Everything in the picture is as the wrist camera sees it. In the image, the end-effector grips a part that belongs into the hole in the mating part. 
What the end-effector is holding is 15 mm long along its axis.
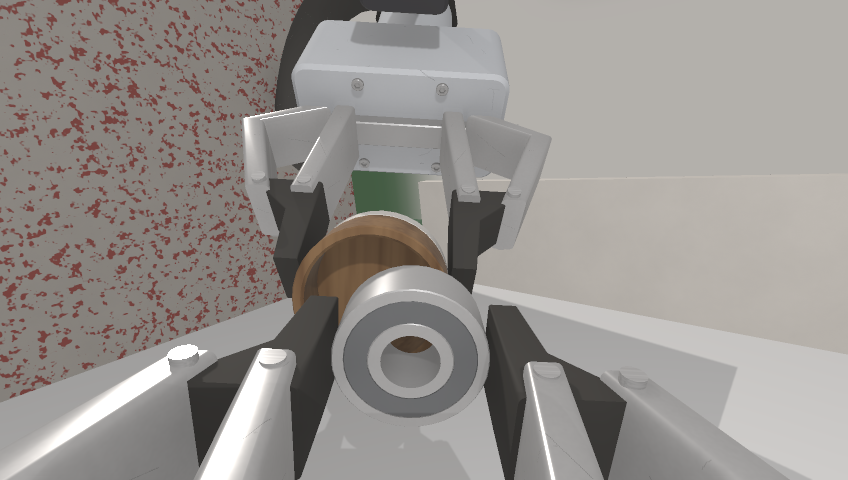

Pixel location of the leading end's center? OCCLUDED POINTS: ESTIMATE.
(412, 330)
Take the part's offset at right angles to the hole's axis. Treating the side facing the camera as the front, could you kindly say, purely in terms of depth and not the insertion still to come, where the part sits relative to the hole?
Behind it
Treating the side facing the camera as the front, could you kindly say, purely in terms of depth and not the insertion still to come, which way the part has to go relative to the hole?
Toward the front
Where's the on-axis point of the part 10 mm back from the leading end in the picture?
(411, 351)
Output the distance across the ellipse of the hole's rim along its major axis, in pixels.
137
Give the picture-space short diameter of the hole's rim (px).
126
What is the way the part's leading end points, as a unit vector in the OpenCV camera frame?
[0.00, -0.30, 0.95]
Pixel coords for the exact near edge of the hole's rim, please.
(384, 239)
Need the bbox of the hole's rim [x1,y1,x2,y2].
[303, 237, 439, 364]
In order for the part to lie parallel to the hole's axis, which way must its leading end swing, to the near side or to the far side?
far side
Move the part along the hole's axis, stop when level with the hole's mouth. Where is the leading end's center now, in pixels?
(413, 321)
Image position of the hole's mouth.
(371, 303)
